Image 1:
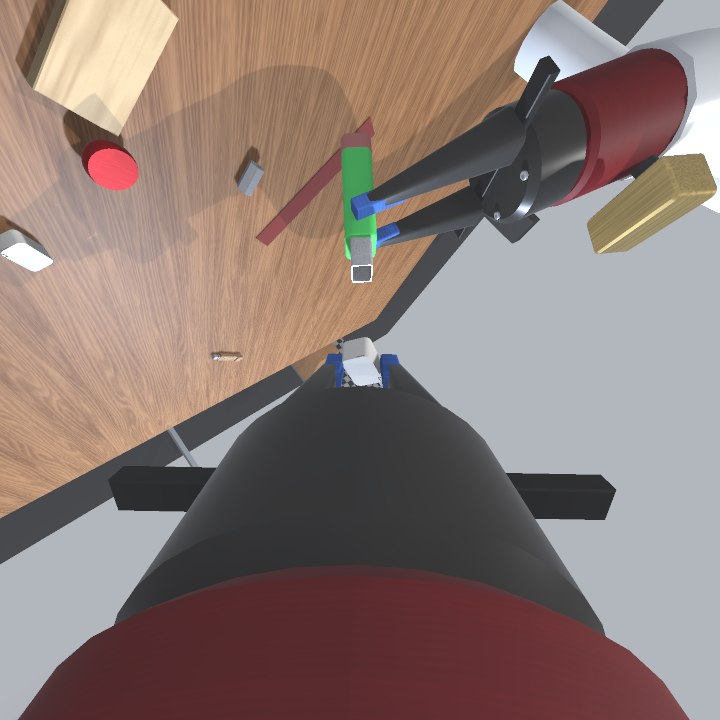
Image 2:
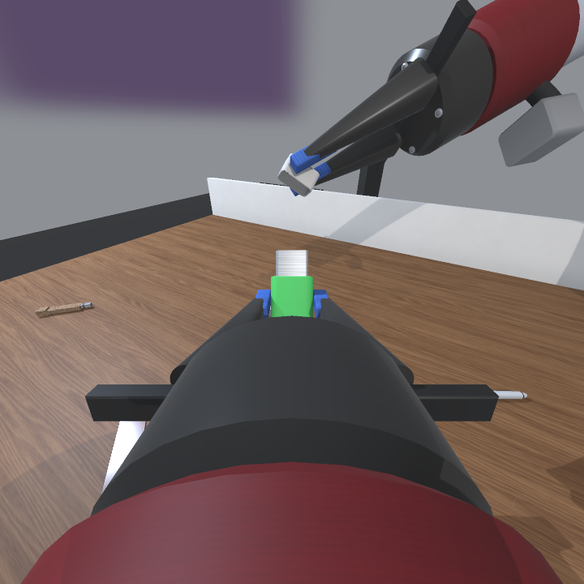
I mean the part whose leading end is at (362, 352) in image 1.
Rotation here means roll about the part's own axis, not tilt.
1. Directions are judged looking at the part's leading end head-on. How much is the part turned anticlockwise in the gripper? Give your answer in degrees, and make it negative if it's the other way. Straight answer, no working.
-21
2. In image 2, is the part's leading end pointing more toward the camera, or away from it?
Toward
